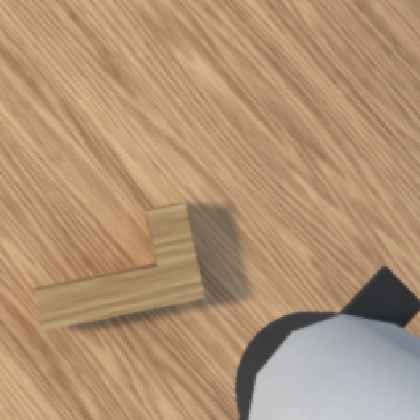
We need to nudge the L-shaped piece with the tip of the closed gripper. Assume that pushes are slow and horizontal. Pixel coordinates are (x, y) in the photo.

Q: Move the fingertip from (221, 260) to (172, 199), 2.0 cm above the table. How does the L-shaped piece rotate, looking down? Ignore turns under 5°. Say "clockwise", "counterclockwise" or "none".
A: counterclockwise

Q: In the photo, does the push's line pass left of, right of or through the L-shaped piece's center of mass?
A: Right of it

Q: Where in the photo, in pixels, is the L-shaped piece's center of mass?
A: (131, 277)

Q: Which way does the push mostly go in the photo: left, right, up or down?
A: up
